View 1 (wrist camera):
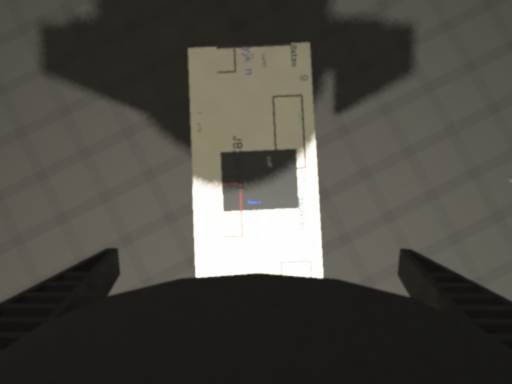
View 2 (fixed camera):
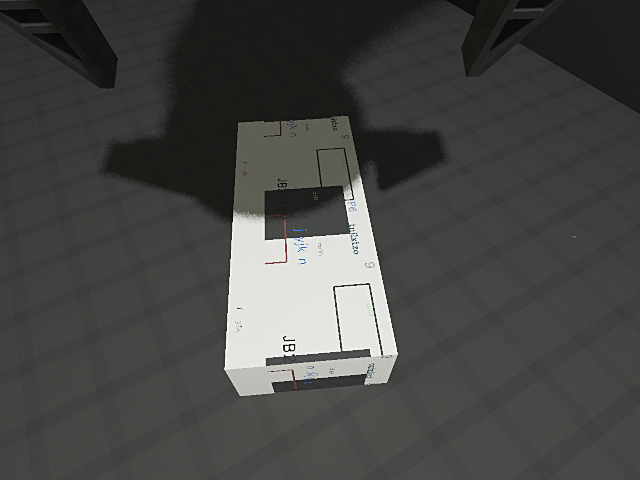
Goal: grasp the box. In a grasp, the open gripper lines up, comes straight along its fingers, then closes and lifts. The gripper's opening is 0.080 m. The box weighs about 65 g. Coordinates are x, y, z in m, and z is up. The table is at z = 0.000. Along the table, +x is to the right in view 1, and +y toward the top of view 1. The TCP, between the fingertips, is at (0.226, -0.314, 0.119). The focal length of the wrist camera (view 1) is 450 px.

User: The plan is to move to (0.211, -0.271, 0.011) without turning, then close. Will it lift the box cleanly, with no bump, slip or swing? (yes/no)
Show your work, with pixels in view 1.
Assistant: Open fingertips: (154, 163) and (305, 163)
Their height above the table: 0.011 m
Way in: a finger hits the box at (309, 181).
Answer: no

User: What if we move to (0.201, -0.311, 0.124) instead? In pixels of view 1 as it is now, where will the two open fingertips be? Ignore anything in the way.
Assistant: (21, 250) and (311, 251)

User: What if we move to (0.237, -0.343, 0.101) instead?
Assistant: (167, 348) and (417, 349)

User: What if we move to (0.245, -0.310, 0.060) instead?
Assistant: (206, 240) and (398, 240)

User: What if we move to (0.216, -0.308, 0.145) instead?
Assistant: (41, 246) and (389, 247)

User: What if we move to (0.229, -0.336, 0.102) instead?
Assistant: (141, 326) and (392, 327)

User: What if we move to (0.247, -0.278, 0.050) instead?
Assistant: (214, 166) and (394, 166)
